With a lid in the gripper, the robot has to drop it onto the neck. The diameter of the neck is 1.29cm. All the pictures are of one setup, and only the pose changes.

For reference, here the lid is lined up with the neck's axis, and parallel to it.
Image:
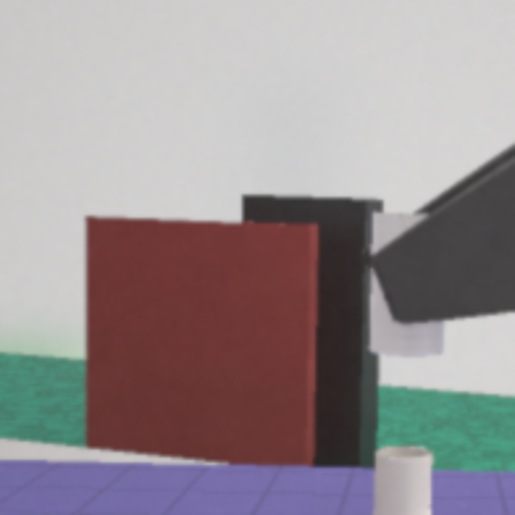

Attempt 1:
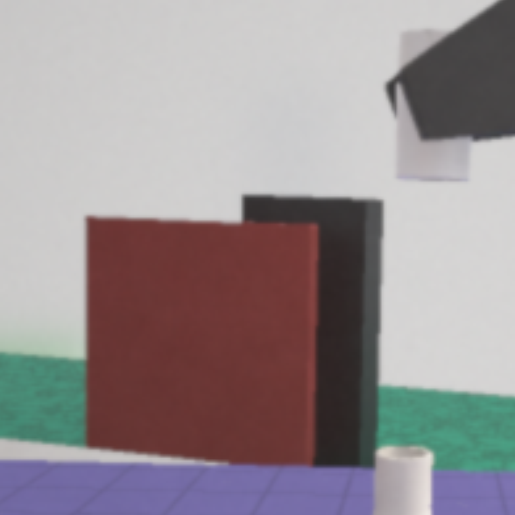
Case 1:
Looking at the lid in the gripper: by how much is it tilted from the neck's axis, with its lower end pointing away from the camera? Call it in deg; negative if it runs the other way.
0
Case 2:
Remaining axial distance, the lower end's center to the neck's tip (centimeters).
6.22 cm

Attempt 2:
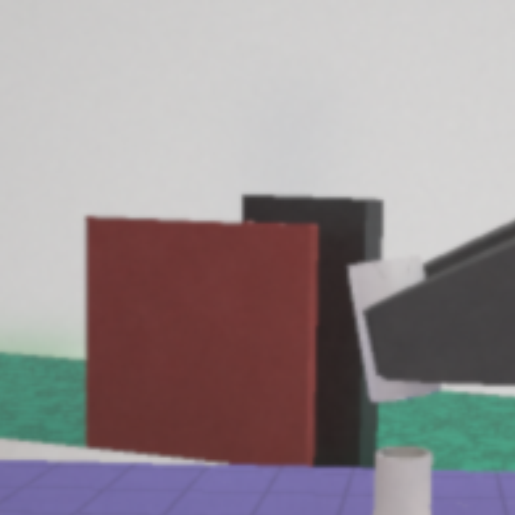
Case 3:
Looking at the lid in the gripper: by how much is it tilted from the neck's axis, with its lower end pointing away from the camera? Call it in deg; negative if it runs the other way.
-5
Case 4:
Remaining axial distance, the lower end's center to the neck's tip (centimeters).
1.29 cm

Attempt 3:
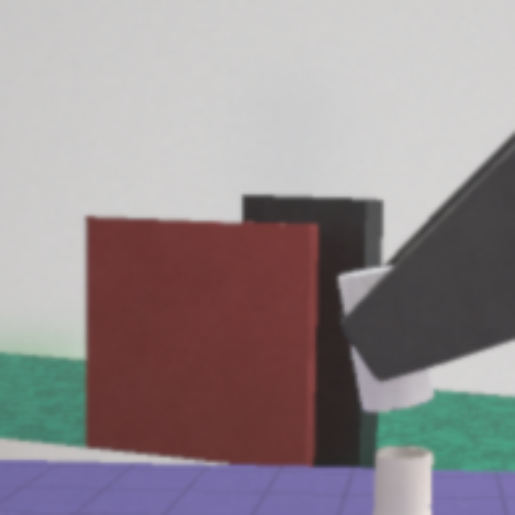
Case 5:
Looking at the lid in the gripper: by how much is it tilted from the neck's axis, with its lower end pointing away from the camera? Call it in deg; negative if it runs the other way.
0
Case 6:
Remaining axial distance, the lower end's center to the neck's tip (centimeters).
1.08 cm

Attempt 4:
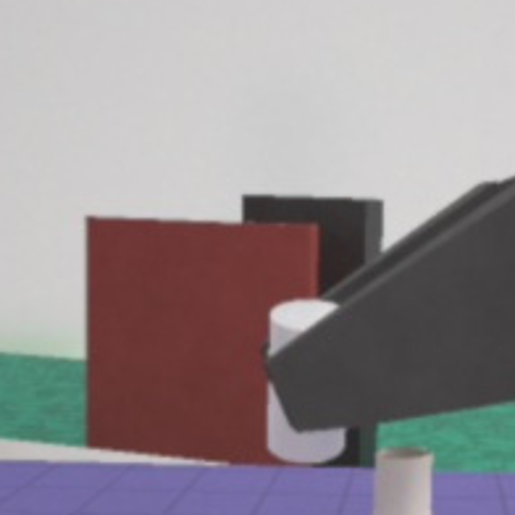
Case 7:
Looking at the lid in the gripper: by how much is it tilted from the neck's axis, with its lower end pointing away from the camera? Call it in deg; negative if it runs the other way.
+16
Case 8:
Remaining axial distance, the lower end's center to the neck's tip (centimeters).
0.25 cm

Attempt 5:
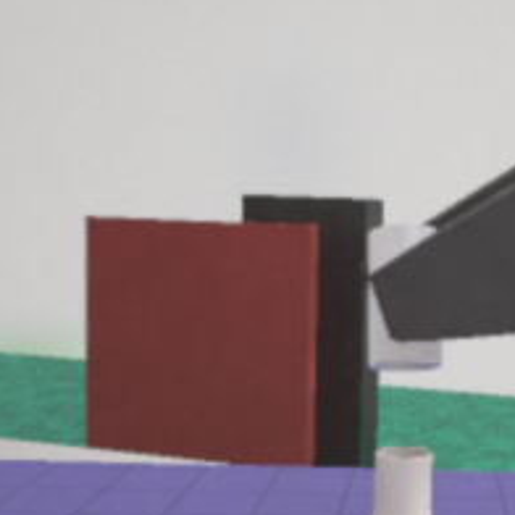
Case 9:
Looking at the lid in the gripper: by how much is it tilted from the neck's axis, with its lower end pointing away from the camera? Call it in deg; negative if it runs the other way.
-18
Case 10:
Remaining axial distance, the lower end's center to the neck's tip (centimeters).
2.00 cm

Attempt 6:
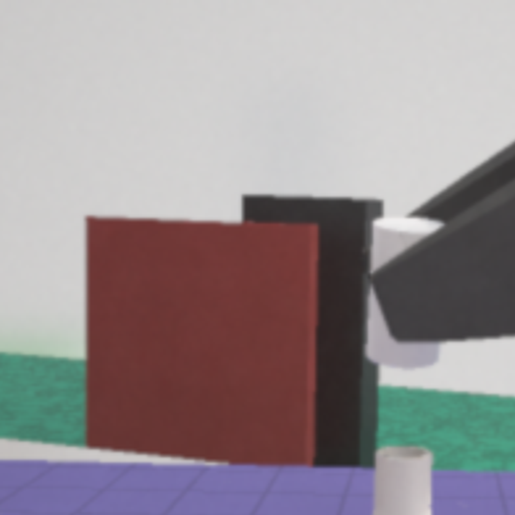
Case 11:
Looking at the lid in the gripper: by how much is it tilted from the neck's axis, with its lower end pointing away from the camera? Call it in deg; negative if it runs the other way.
+10
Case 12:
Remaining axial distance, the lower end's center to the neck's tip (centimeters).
2.14 cm

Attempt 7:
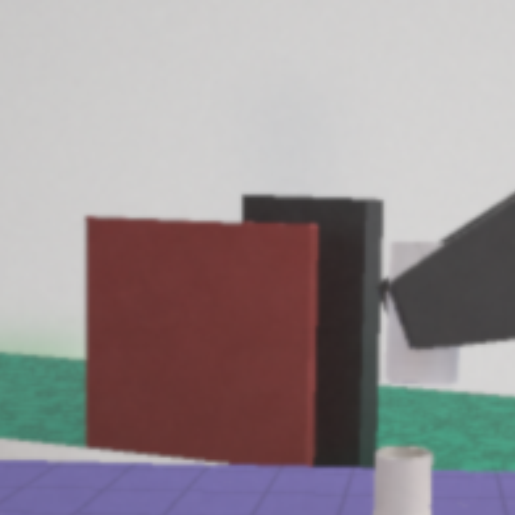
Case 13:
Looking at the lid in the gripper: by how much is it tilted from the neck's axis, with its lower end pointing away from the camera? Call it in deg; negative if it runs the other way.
-6
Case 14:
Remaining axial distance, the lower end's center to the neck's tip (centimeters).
1.66 cm
